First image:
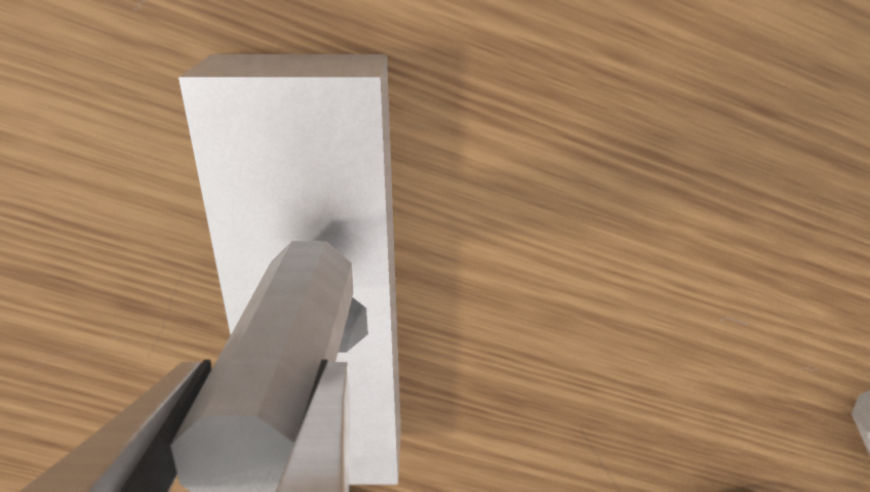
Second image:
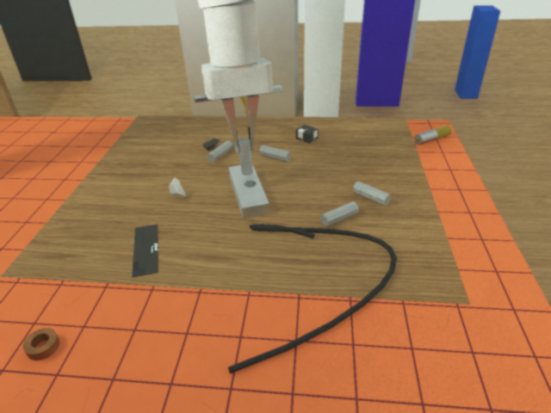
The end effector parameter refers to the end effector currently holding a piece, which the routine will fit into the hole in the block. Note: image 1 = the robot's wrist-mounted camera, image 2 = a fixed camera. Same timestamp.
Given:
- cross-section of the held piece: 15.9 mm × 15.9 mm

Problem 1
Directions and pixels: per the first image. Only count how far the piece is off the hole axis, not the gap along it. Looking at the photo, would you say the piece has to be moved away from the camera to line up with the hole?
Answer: Yes
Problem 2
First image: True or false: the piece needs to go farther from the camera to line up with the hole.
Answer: True
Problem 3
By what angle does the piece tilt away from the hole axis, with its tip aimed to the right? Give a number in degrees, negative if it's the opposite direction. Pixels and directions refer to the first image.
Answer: +2
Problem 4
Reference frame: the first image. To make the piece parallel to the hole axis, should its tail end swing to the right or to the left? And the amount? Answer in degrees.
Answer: right, 2°
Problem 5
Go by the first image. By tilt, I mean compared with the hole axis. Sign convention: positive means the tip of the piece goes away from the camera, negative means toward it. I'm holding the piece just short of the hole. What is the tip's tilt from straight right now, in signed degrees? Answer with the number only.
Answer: 4
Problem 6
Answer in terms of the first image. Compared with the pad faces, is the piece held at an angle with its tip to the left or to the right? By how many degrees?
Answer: right, 1°
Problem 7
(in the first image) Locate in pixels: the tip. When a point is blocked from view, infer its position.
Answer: (312, 277)
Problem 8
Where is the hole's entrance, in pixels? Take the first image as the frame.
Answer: (327, 321)
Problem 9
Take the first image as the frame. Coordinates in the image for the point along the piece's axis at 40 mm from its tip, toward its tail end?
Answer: (258, 414)
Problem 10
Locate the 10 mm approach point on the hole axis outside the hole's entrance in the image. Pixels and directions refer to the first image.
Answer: (320, 350)
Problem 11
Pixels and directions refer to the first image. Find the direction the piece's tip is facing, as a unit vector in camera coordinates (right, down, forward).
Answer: [0.01, -0.43, 0.90]
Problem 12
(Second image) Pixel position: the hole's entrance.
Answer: (250, 183)
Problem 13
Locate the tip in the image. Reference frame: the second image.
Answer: (247, 172)
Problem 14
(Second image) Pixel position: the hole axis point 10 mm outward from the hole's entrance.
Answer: (249, 177)
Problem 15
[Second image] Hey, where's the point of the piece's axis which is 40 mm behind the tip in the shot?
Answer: (244, 146)
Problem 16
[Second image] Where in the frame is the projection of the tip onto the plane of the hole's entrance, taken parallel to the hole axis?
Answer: (247, 177)
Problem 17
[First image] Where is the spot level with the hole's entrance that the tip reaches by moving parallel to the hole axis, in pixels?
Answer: (319, 256)
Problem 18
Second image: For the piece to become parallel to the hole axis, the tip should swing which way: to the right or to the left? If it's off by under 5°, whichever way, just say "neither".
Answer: neither
